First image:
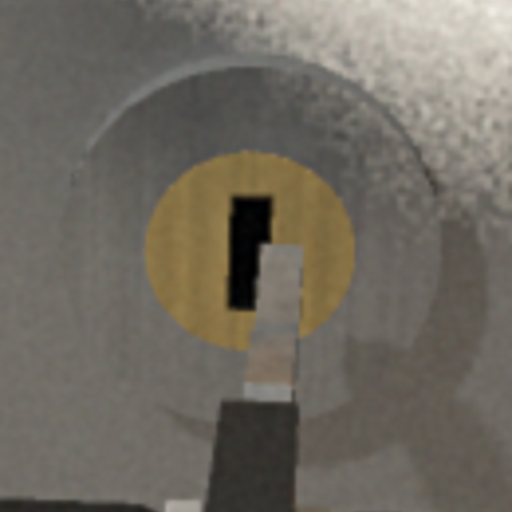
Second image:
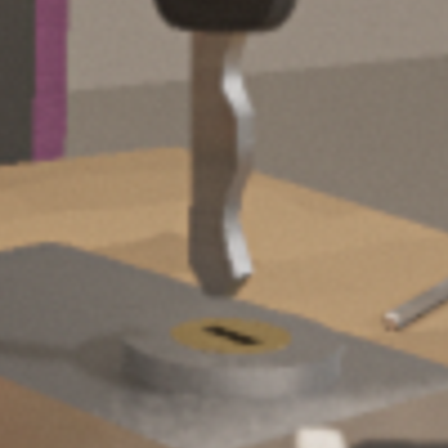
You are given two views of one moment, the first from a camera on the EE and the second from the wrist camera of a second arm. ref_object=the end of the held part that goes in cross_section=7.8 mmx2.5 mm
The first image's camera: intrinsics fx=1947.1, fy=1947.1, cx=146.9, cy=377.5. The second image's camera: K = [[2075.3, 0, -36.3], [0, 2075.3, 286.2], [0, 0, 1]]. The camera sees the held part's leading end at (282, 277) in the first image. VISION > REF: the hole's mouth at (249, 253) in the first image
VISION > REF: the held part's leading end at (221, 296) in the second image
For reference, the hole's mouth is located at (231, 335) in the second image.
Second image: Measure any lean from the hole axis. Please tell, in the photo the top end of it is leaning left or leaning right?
left
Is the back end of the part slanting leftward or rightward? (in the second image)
It slants leftward.
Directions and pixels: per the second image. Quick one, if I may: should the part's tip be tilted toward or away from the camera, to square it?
Away
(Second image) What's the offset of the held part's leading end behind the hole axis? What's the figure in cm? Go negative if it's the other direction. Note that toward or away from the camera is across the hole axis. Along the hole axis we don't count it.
-0.17
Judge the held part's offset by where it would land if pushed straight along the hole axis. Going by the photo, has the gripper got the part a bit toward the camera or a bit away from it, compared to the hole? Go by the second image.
A bit toward the camera, 1.7 mm.
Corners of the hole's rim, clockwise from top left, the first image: (230, 193), (273, 195), (268, 311), (226, 309)
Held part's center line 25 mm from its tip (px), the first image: (261, 486)
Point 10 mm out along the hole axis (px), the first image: (246, 309)
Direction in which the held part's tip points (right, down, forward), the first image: [0.10, -0.48, 0.87]
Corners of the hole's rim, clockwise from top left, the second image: (197, 329), (215, 325), (265, 342), (247, 346)
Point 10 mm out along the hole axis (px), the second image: (234, 250)
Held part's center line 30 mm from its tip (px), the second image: (222, 28)
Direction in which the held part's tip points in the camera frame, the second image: [0.02, 0.98, 0.18]
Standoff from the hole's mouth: 0.51 cm
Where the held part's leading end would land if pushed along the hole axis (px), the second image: (219, 339)
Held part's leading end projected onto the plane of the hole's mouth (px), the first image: (282, 250)
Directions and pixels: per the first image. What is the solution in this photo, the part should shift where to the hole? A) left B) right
A
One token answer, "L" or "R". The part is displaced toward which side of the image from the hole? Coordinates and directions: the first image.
R
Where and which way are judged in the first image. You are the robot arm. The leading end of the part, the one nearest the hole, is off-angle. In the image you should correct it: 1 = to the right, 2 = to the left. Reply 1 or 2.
2
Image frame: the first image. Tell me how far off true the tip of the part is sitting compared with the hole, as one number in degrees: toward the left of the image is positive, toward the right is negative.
-2°
